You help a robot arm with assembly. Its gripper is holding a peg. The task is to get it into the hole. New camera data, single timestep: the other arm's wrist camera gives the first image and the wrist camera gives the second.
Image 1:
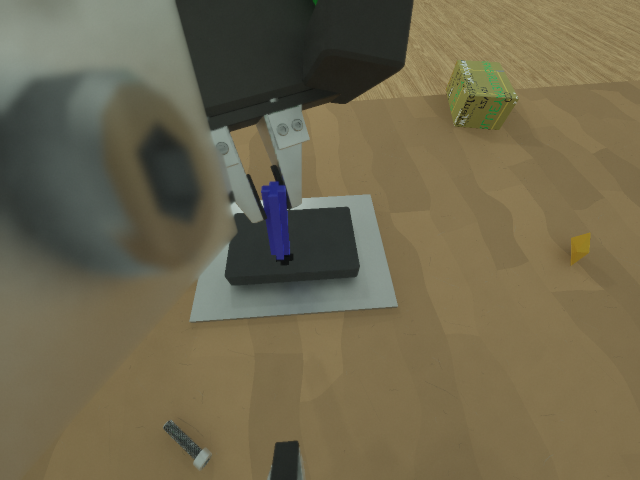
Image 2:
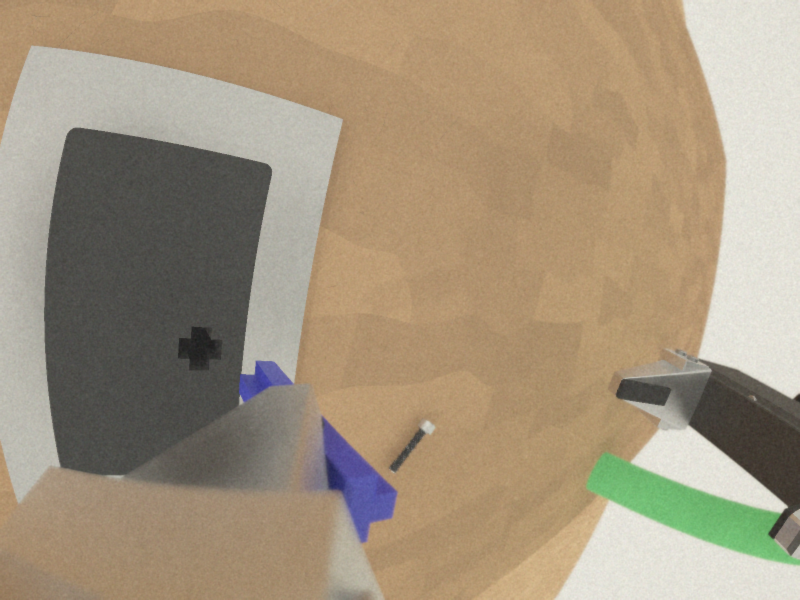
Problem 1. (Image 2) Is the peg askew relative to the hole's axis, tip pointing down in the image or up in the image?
down

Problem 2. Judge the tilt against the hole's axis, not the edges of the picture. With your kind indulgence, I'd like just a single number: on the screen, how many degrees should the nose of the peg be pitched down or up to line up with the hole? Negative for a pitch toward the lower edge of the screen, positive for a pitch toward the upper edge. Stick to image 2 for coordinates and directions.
+5°

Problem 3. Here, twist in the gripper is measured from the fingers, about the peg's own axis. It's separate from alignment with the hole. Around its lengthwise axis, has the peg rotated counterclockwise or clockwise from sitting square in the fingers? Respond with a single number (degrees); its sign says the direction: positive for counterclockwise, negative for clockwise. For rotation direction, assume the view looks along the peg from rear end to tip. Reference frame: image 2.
-24

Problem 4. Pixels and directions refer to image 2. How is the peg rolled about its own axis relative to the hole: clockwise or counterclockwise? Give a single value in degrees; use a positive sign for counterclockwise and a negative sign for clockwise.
0

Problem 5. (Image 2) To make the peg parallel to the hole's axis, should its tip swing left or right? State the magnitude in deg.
left, 5 degrees

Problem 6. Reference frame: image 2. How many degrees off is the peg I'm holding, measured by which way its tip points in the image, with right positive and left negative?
5°
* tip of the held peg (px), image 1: (280, 252)
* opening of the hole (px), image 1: (284, 257)
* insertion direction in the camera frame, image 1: [0.01, 0.55, 0.84]
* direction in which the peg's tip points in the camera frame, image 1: [-0.05, 0.64, 0.77]
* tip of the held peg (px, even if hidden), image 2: (262, 382)
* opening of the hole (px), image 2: (200, 349)
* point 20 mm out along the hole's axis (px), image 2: (212, 373)
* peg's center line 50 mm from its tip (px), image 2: (337, 487)
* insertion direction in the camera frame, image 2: [-0.61, -0.22, 0.76]
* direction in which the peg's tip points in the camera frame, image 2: [-0.53, -0.14, 0.83]
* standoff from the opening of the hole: 28.5 mm
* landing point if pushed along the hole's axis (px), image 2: (235, 348)
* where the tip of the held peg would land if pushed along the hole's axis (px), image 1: (285, 270)

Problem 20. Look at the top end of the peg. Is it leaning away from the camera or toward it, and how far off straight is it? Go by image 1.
Away from the camera, 5 degrees

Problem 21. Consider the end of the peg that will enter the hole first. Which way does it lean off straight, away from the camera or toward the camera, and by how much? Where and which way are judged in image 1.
Toward the camera, 5°
